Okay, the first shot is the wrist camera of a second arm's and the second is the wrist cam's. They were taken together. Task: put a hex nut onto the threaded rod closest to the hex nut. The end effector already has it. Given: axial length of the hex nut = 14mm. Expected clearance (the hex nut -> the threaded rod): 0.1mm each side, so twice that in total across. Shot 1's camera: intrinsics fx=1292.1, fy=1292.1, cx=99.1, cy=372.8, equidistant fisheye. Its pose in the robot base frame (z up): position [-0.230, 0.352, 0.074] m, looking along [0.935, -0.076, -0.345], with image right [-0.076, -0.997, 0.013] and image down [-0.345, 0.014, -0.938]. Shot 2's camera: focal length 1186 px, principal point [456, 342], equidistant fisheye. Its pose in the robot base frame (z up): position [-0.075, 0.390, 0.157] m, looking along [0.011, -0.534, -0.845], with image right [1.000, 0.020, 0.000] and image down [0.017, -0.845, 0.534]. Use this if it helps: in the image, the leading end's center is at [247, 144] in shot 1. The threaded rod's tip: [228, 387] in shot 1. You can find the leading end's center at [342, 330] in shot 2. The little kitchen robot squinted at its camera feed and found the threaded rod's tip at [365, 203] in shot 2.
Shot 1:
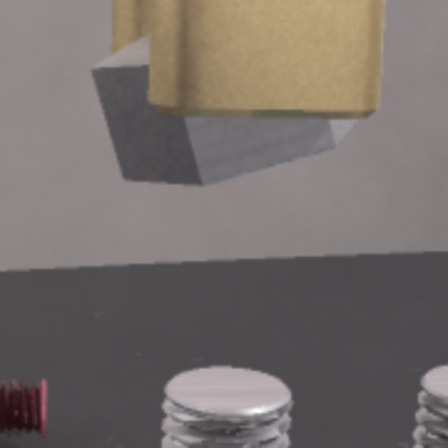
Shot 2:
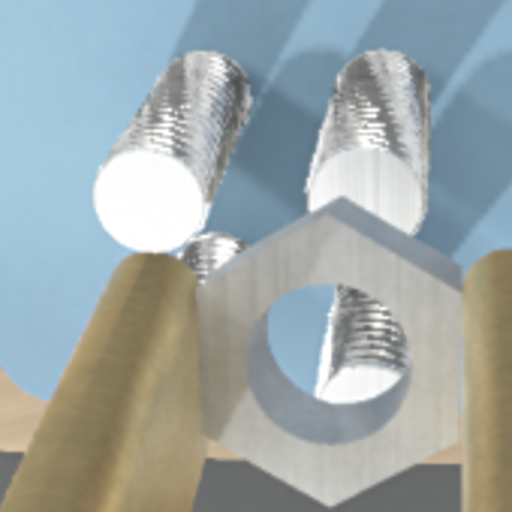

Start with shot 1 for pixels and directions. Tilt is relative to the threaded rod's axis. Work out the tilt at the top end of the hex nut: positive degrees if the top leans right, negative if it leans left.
-17°
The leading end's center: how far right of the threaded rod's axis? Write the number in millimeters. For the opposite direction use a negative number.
+1.0
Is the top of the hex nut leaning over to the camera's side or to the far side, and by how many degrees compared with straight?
To the camera's side, 4 degrees.
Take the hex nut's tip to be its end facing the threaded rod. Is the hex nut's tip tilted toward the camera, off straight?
No.
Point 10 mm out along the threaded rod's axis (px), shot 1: [232, 309]
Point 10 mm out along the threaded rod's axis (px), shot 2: [359, 238]
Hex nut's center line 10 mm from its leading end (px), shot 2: [332, 355]
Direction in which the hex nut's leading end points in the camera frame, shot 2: [0.00, -0.26, 0.97]
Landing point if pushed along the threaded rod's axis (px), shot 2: [361, 209]
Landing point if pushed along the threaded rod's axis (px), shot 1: [236, 389]
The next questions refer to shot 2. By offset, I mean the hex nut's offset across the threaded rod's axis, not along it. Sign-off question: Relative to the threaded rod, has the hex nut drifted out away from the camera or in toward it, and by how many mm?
Out away from the camera, 0.9 mm
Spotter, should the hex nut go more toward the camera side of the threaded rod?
Yes
